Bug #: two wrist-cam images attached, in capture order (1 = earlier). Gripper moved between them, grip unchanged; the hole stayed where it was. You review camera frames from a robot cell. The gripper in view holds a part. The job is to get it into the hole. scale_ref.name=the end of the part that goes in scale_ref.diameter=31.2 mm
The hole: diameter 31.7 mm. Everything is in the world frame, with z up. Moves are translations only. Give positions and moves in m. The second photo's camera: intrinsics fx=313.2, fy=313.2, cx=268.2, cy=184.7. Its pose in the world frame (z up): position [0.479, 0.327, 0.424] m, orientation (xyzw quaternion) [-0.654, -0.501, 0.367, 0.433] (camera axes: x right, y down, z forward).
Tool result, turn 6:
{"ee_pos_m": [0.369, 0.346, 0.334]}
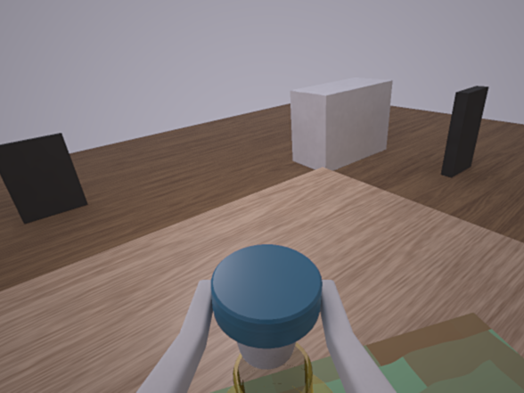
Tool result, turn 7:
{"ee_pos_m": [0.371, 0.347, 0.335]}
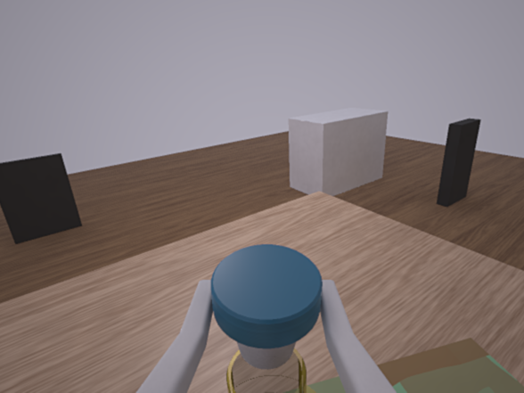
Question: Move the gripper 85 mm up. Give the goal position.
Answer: [0.371, 0.347, 0.420]
